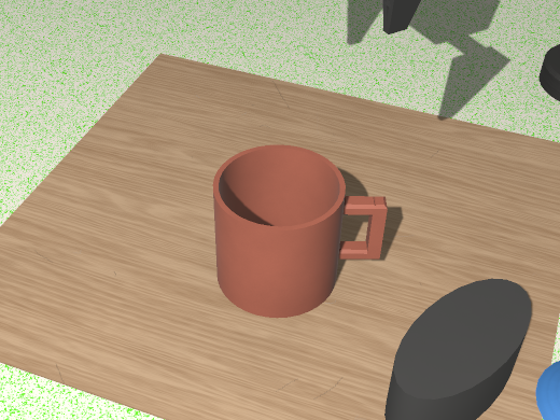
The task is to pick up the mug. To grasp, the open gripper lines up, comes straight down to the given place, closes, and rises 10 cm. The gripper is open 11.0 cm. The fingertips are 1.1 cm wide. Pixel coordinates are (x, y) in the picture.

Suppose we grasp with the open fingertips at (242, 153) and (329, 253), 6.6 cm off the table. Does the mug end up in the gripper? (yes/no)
yes
